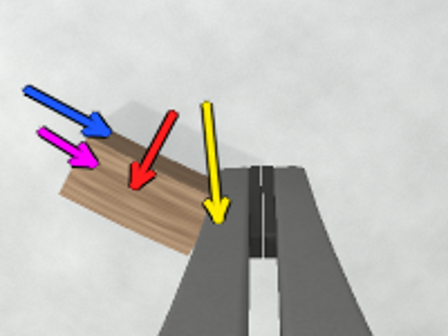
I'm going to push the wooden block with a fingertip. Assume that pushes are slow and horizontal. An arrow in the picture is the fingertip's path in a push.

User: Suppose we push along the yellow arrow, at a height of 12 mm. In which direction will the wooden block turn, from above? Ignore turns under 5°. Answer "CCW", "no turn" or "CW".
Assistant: CW
